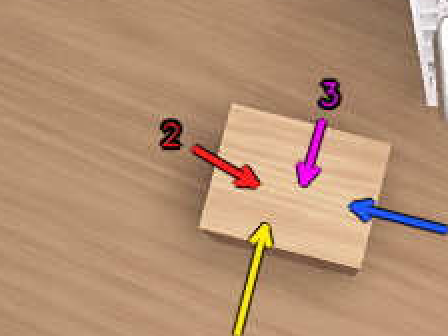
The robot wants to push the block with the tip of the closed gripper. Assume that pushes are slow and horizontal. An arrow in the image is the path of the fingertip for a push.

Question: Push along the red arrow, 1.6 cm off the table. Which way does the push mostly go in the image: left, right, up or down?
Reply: right

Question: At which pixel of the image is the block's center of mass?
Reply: (296, 196)

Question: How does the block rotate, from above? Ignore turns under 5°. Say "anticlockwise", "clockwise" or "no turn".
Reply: no turn
